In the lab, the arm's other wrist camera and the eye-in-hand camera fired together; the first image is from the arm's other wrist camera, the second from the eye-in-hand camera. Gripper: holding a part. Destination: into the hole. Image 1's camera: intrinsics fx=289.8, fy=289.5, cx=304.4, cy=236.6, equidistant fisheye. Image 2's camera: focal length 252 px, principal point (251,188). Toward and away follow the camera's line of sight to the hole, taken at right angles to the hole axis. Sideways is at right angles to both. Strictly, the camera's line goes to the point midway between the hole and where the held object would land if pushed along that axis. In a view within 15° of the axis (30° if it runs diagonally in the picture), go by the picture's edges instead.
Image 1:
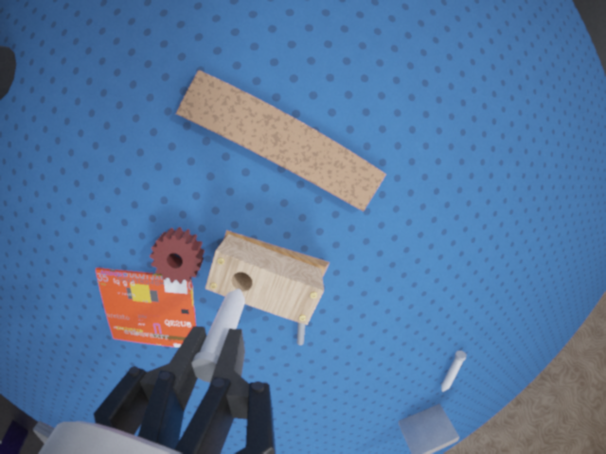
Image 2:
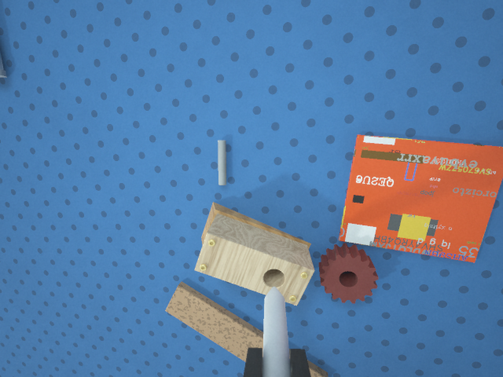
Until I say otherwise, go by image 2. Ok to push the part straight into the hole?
Yes. It's lined up and straight, so slide it straight in.
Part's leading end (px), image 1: (238,291)
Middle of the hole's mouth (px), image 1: (241,282)
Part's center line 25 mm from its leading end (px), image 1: (230,311)
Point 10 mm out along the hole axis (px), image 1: (238,288)
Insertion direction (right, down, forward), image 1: [0.00, -0.32, 0.95]
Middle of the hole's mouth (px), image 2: (274,278)
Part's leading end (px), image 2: (274,288)
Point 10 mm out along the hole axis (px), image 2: (274,288)
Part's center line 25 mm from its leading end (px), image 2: (275,317)
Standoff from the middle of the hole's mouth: 11 mm
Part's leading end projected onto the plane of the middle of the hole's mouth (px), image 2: (273,277)
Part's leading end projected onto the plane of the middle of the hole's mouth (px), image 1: (242,282)
